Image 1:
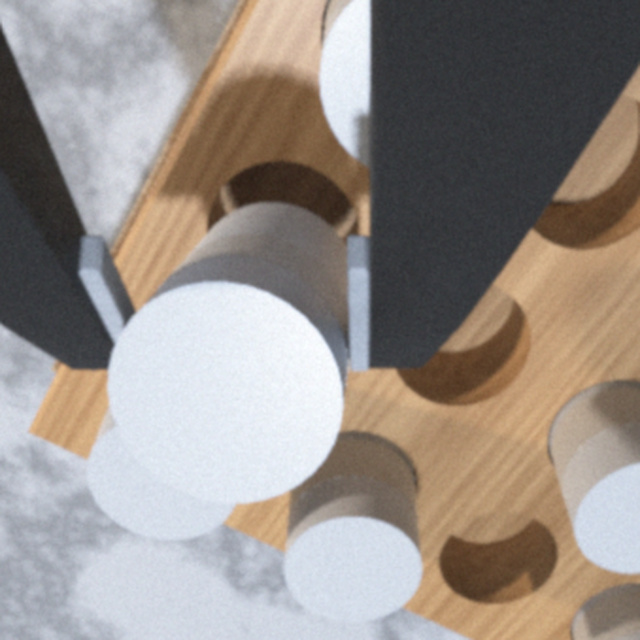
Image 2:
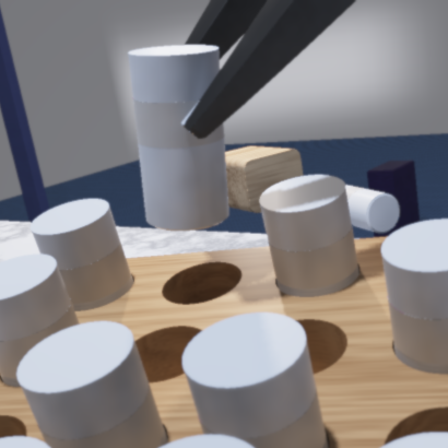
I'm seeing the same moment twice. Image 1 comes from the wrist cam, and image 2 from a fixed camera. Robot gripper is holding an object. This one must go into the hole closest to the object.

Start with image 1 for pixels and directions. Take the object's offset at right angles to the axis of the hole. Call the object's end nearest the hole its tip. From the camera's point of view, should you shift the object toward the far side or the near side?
The far side

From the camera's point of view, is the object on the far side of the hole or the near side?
The near side

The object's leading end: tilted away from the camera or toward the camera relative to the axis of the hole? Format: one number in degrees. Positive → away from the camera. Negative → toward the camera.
10

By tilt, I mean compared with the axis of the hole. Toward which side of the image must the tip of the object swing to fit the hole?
Left

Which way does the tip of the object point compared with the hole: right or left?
Right
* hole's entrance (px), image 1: (284, 238)
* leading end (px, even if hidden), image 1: (276, 286)
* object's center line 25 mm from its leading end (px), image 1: (256, 330)
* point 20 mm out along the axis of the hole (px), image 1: (277, 284)
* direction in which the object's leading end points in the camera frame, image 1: [-0.01, -0.46, 0.89]
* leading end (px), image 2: (188, 218)
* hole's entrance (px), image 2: (201, 282)
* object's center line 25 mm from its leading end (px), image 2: (181, 141)
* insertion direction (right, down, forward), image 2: [0.19, 0.87, 0.46]
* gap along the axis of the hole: 23.5 mm
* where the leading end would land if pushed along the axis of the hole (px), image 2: (205, 281)
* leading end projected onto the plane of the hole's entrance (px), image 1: (284, 232)

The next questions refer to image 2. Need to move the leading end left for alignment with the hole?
yes

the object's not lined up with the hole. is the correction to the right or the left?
to the left
